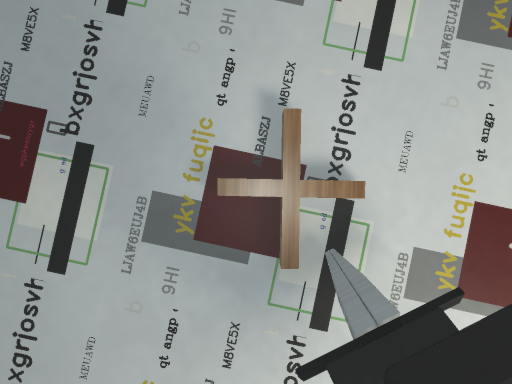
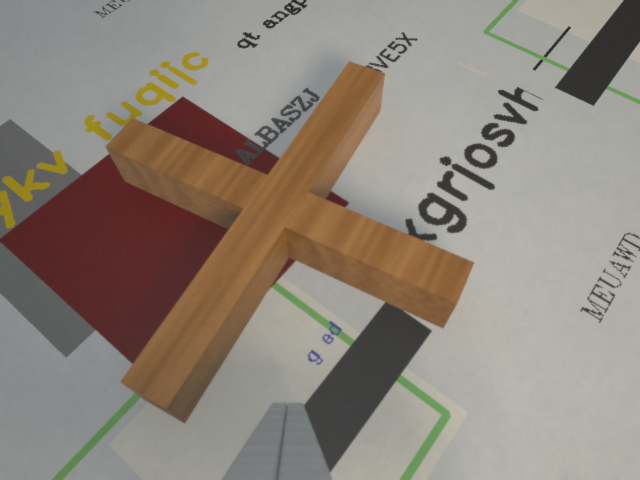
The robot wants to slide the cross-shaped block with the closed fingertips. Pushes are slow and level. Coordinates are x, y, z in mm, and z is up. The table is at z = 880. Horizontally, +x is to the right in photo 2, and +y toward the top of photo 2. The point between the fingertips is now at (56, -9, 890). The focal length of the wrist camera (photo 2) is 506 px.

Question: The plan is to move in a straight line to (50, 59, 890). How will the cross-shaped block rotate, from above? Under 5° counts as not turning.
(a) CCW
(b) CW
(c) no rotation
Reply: c
